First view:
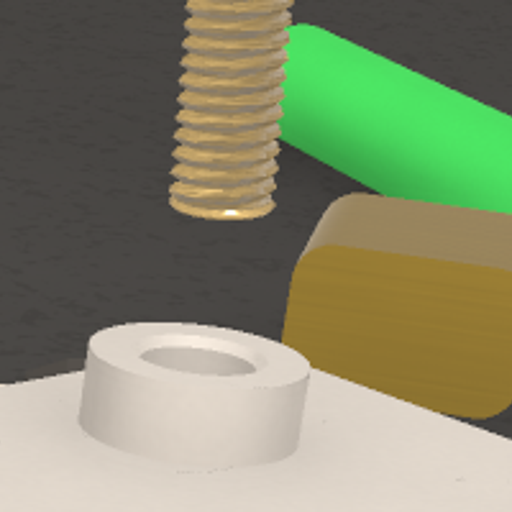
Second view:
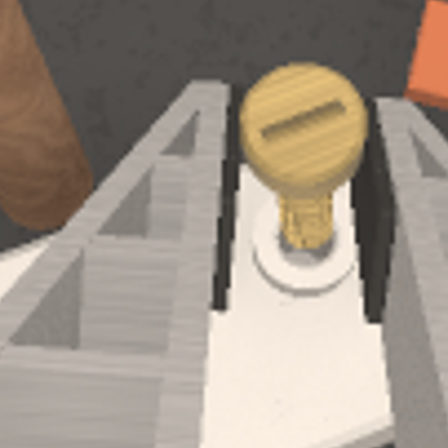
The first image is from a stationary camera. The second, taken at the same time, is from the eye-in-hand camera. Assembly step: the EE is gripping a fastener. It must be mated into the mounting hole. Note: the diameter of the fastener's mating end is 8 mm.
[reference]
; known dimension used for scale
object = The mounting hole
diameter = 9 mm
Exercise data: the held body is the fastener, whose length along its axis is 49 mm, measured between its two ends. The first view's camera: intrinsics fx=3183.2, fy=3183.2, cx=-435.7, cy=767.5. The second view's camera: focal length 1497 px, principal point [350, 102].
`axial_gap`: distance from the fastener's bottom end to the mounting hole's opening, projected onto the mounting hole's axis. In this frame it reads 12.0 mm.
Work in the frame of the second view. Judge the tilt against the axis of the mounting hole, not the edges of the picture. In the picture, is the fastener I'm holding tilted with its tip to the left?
No

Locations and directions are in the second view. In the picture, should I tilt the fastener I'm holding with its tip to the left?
Yes

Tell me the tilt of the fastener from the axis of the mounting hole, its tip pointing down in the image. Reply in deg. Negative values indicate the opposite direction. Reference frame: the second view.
0

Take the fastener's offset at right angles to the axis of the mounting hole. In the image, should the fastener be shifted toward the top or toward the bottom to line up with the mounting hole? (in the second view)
Toward the top

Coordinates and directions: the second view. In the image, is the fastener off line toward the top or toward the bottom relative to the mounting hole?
Toward the bottom
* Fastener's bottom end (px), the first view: [221, 207]
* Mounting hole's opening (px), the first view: [199, 354]
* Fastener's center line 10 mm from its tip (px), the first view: [233, 74]
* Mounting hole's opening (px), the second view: [306, 236]
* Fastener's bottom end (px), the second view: [306, 224]
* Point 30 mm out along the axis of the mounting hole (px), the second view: [318, 183]
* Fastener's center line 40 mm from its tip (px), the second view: [303, 142]
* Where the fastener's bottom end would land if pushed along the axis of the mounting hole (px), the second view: [302, 243]
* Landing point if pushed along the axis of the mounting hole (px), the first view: [198, 359]

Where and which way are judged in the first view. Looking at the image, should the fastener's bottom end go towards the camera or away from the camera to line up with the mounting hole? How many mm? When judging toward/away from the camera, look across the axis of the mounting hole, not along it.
Away, 1.4 mm
